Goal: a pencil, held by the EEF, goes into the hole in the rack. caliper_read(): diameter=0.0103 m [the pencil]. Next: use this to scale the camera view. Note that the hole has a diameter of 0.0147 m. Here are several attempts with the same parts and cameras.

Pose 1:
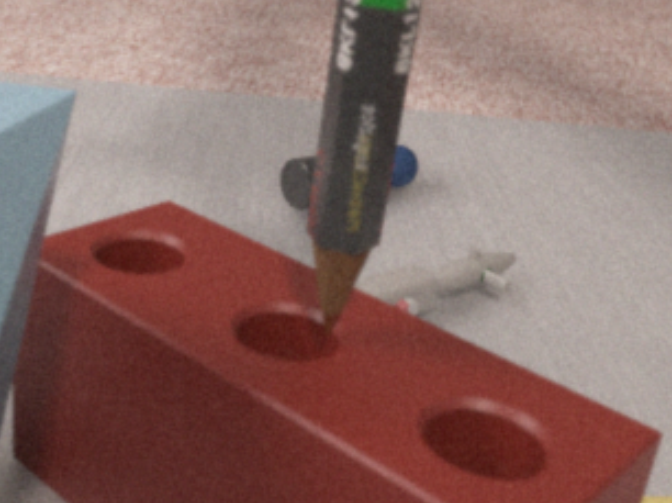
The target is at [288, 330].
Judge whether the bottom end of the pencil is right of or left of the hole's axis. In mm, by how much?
5.7 mm right
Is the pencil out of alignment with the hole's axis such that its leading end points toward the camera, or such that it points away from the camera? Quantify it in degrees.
2° away

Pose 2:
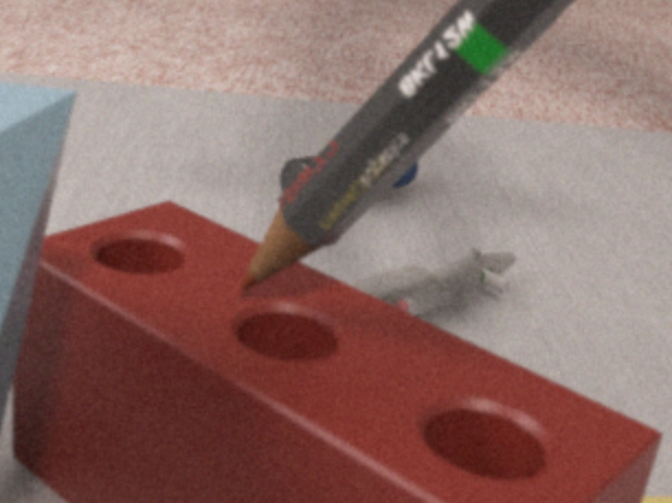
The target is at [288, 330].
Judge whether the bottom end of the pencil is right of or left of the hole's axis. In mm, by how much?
7.2 mm left
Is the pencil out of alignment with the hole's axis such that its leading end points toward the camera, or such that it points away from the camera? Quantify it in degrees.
11° away
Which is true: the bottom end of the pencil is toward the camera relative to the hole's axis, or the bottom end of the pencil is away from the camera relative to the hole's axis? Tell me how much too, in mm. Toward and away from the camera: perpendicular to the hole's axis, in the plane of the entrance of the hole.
5.6 mm away

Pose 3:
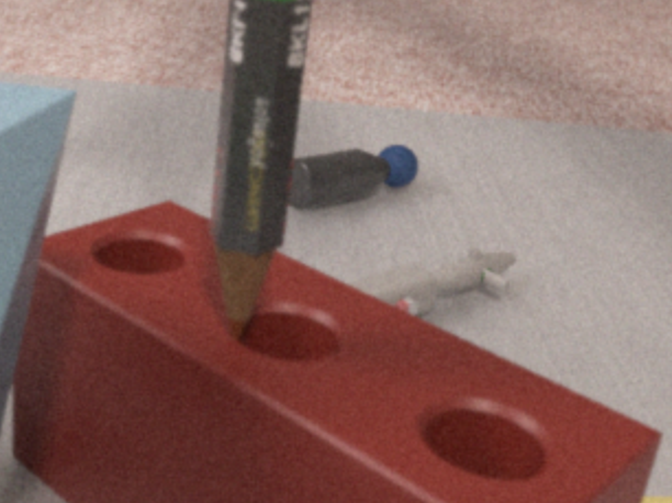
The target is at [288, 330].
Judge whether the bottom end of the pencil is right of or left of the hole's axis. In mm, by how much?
7.2 mm left
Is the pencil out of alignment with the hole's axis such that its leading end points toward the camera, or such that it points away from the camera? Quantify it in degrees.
1° toward
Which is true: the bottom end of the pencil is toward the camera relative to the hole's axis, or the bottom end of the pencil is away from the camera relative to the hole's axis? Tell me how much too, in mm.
4.5 mm toward

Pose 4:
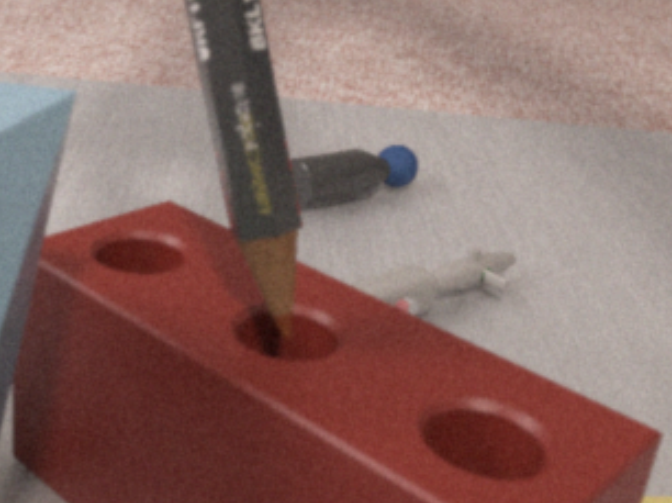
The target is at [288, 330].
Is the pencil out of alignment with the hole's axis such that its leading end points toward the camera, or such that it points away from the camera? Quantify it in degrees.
13° toward
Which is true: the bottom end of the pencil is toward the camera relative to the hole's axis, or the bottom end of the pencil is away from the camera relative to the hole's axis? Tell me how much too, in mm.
3.7 mm toward

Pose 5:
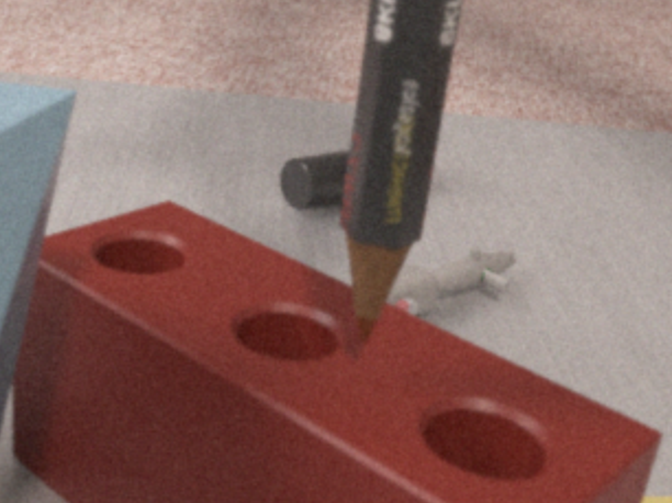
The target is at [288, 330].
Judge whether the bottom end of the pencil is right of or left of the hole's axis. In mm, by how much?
10.3 mm right
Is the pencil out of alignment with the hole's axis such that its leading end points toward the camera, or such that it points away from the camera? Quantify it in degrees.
1° toward
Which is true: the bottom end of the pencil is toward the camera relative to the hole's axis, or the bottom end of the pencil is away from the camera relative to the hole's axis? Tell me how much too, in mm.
9.5 mm toward

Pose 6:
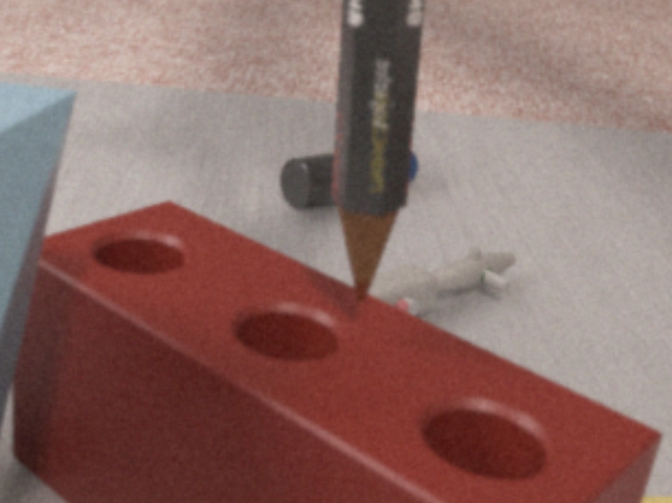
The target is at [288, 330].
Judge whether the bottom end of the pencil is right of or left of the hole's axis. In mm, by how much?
9.7 mm right
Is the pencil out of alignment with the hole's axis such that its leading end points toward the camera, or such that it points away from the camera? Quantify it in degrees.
1° away
